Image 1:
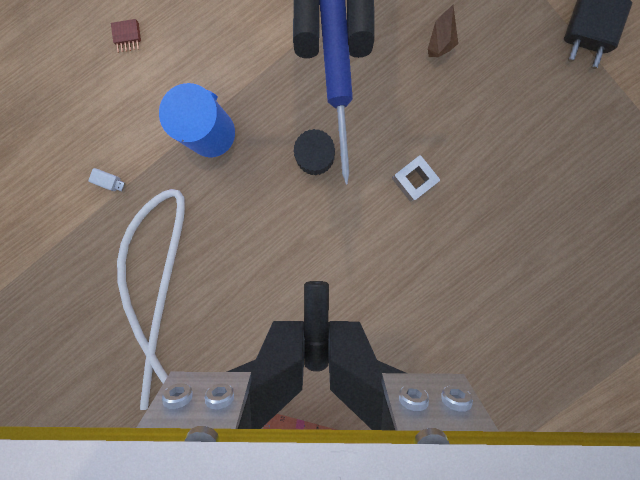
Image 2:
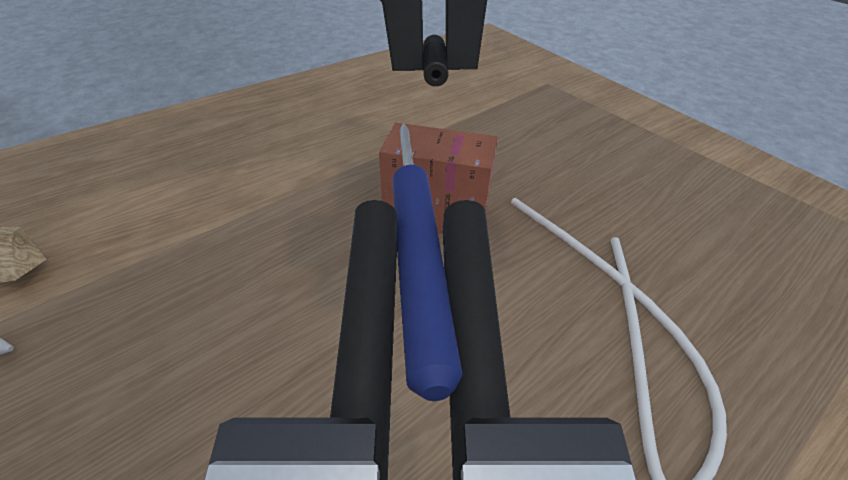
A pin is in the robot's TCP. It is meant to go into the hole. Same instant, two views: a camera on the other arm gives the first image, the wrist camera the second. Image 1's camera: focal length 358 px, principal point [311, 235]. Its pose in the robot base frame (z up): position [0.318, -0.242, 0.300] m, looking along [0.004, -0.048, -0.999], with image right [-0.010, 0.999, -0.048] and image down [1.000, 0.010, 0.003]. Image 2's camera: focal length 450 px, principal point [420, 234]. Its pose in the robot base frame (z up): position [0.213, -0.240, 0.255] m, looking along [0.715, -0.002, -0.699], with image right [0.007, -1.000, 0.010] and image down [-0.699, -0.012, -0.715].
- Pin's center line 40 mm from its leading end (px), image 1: [334, 33]
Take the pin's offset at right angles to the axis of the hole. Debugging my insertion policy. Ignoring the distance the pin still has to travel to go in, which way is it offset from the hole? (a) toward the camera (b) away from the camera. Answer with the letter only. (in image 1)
b
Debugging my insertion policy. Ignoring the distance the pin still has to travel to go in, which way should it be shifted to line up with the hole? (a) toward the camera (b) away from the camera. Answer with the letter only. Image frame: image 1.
a
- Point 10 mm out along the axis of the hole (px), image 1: [316, 246]
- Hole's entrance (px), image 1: [316, 282]
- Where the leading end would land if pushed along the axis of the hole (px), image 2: [406, 77]
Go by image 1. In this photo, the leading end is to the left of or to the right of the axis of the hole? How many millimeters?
Right, 8.2 mm
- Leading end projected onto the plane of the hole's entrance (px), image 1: [346, 282]
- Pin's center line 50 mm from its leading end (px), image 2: [423, 287]
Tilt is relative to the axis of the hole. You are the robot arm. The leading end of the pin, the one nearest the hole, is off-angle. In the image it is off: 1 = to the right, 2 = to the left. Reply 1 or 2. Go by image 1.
1
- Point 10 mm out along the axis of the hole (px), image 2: [437, 90]
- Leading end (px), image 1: [346, 184]
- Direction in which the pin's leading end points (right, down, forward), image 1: [0.08, 0.99, 0.06]
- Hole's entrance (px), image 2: [436, 75]
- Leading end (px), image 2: [403, 124]
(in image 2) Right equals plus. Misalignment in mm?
-8.2 mm
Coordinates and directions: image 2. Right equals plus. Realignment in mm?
8.2 mm
